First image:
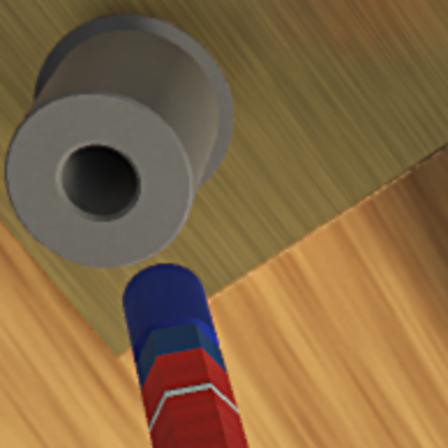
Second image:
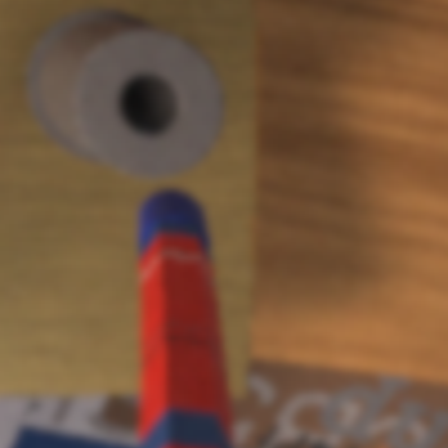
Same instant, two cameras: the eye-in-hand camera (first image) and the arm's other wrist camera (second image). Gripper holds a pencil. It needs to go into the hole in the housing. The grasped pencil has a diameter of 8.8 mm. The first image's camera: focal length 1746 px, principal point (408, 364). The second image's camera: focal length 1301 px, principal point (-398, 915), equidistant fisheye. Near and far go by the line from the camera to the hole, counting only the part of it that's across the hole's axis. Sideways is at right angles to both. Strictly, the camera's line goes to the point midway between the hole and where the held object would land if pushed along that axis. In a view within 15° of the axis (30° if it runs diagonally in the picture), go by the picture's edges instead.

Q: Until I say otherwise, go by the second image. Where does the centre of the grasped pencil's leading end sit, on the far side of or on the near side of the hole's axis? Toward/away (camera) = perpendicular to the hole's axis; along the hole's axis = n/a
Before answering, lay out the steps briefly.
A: The second image: leading end at (172, 218), hole at (151, 104)
The first image: leading end at (162, 293), hole at (98, 182)
Let g be the gap along the axis, d the offset away from the second image's camera, and s the offset downward in the second image
s ≈ 13.3 mm
In the second image it looks 7.6 mm out along the axis: 0.29 g + 0.95 d - 0.1 s = 7.6
In the first image it looks 7.6 mm out along the axis: 0.4 g - 0.74 d - 0.54 s = 7.6
Solving: g = 34.7 mm, d = -1.2 mm
Answer: Near side

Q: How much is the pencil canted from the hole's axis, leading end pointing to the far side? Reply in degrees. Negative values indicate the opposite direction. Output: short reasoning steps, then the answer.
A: Leading end at (172, 218)
50 mm back along its center line: (185, 386)
If it were straight, that would be at (318, 326)
The difference has a component of 75.4 px to the near side
At about 9.51 px/mm, that's 75.4 / 9.51 = 7.9 mm
Its back end leans asin(7.9 / 50) = 9° that way, so its leading end points to the far side
Answer: 9

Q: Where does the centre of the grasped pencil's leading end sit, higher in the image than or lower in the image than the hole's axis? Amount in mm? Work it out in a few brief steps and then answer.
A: Leading end at (172, 218), hole at (151, 104)
Gap along the axis ≈ 34.4 mm
Pushed straight in, it lands at (107, 174)
Its miss has a component of 81.9 px toward the bottom of the picture
Scale that way ≈ 6.17 px/mm
Offset = 81.9 / 6.17 = 13.3 mm
Answer: 13.3 mm lower
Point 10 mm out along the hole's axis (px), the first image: (83, 212)
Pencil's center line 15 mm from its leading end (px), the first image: (181, 370)
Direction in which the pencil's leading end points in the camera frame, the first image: [-0.24, -0.55, 0.80]
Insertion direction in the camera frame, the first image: [0.02, -0.45, 0.89]
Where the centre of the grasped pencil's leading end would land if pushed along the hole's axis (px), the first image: (203, 178)
